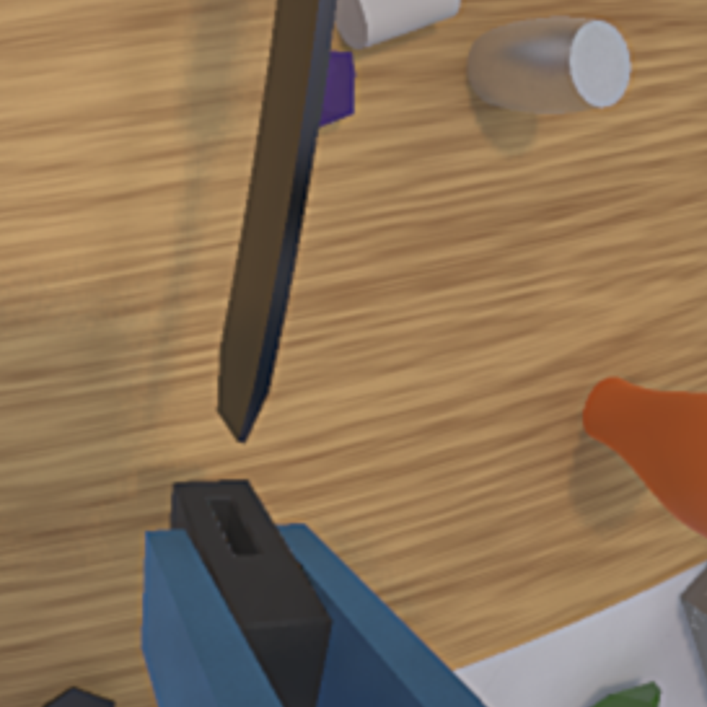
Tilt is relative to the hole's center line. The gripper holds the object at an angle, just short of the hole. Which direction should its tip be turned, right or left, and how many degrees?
Right, 7.7 degrees
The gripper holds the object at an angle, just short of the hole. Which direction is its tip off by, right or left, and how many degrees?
Left, 7.7 degrees
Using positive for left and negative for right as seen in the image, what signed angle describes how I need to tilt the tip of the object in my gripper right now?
-7.7°
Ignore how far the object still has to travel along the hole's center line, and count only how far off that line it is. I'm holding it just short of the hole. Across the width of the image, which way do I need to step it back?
To the right.
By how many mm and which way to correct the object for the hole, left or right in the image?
1.5 mm right
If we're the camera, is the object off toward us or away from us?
toward us
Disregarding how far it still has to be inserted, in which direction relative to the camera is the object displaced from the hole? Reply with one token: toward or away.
toward
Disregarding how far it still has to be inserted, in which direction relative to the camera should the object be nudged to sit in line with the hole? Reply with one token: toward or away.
away
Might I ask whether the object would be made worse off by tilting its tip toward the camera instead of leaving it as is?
Yes
